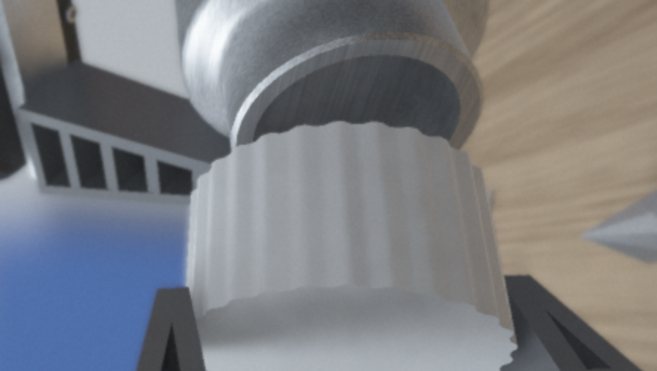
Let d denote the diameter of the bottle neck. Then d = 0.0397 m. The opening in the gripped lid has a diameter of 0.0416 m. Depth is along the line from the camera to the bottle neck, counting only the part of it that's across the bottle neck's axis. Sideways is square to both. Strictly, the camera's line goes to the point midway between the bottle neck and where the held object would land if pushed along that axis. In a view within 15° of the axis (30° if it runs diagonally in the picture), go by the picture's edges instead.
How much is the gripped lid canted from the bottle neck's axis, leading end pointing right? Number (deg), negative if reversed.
9

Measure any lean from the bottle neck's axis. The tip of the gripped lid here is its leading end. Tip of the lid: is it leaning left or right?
Right.

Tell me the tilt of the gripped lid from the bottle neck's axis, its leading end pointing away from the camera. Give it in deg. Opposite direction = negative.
-5

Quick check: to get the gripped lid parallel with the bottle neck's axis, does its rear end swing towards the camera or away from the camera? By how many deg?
towards, 5°

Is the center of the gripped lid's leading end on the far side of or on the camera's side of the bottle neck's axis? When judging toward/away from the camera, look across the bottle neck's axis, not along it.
far side

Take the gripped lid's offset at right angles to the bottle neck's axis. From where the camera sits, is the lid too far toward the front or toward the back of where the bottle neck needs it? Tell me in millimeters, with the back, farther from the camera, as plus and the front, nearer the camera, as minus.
+5.2 mm

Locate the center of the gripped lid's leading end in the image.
(328, 207)

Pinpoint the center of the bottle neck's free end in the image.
(352, 133)

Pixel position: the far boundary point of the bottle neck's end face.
(369, 201)

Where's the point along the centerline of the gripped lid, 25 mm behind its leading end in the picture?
(336, 348)

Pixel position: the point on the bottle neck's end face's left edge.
(240, 165)

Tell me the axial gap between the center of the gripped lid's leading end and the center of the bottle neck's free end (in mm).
10.1 mm

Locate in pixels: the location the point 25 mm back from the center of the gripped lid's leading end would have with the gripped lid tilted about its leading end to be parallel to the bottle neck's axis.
(361, 338)

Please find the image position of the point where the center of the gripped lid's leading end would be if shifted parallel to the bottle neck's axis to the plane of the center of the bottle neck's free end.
(317, 164)
